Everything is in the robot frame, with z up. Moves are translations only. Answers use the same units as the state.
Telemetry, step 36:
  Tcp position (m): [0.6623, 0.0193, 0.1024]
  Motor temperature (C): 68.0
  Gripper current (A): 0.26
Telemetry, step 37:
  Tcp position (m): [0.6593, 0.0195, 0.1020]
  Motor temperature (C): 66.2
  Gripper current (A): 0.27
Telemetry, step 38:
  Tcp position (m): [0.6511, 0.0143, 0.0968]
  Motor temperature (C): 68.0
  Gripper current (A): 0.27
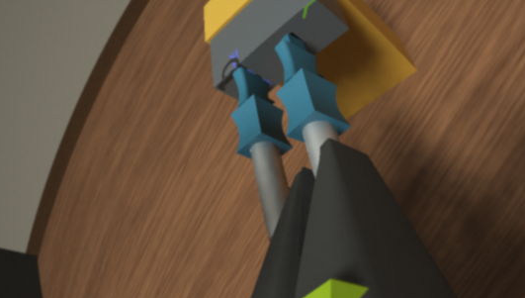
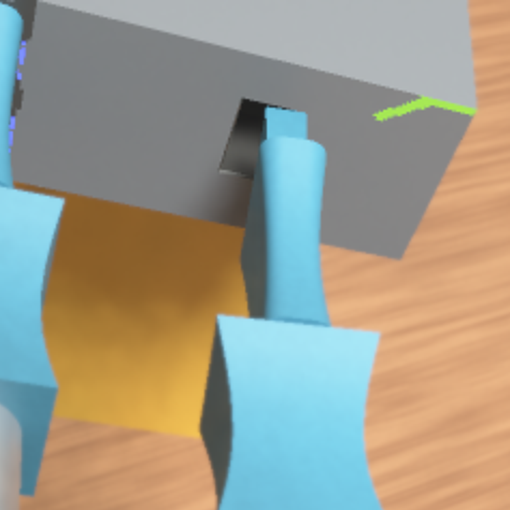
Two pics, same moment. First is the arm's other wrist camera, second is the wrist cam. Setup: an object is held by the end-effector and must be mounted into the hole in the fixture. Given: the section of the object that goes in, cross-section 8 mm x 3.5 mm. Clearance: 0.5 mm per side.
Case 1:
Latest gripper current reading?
0.27 A
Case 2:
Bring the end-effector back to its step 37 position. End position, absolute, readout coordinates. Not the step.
[0.6593, 0.0195, 0.1020]
